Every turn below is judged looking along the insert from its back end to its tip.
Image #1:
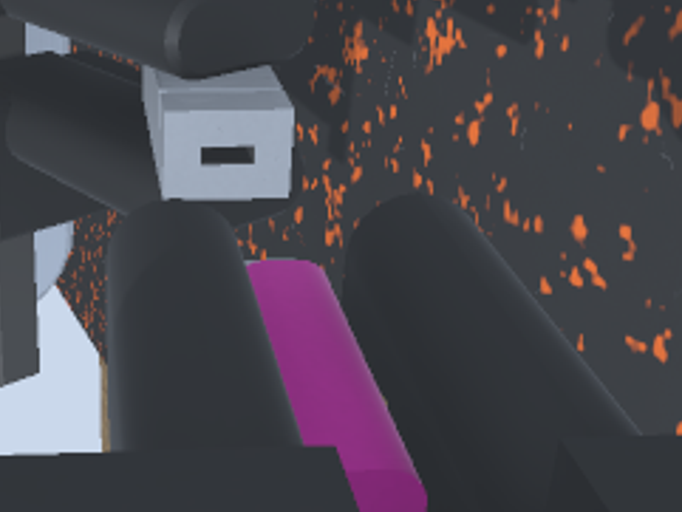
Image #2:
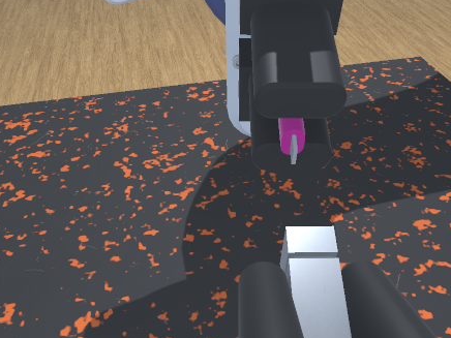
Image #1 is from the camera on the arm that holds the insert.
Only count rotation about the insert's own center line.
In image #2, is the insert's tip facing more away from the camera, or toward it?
toward
